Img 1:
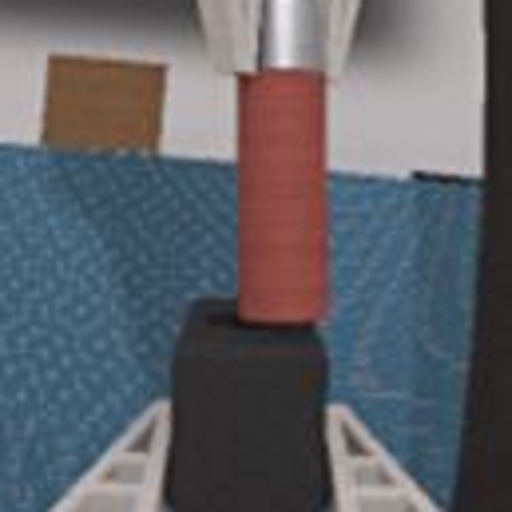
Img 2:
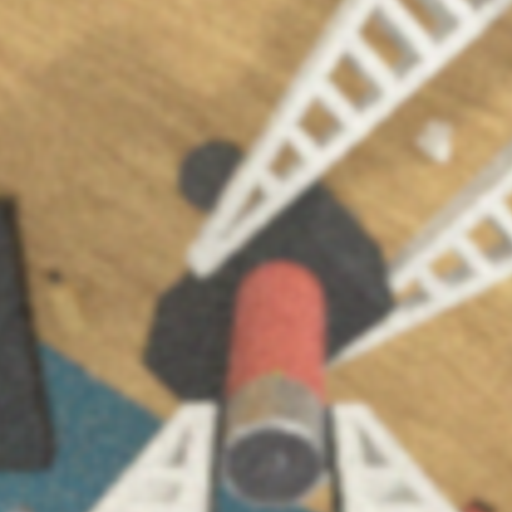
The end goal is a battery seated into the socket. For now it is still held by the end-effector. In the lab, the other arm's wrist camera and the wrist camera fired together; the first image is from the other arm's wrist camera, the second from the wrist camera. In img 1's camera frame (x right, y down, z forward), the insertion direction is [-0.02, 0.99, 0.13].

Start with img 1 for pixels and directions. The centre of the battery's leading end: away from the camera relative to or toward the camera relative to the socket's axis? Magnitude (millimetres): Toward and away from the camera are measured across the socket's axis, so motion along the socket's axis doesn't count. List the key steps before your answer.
Img 1: tip at (284,317), socket at (248,320)
Img 2: tip at (280,299), socket at (274,338)
Let g be the gap along the axis, d the offset away from img 1's camera, and s the offset to the right in img 1
s ≈ 7.3 mm
In img 1 it looks 0.7 mm out along the axis: 0.98 g + 0.2 d = 0.7
In img 2 it looks 1.3 mm across the axis (right is positive): -0.76 d - 0.65 s = 1.3
Solving: g = 2.3 mm, d = -8.0 mm
Answer: toward, 8.0 mm

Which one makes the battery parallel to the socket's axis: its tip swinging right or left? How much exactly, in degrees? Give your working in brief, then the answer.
Tip at (284,317)
50 mm back along its center line: (281,69)
If it were straight, that would be at (288,68)
The difference has a component of 7.0 px left
At about 5.01 px/mm, that's 7.0 / 5.01 = 1.4 mm
Its tail end leans asin(1.4 / 50) = 2° that way, so its tip points right
Answer: left, 2 degrees

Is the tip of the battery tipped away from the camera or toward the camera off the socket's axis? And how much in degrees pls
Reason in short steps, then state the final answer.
If it were straight, the battery would be seen about 79° from end-on
It's seen about 82° from end-on
Its tail end leans 82 - 79 = 3° away from the camera, so its tip points toward the camera
Answer: toward, 3 degrees
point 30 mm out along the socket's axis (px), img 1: (250,178)
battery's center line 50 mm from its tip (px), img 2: (275,420)
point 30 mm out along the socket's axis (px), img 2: (273,401)
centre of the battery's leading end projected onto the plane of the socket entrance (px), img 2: (280,295)
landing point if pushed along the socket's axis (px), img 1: (283,328)

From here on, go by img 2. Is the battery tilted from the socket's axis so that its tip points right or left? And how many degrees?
right, 1 degree
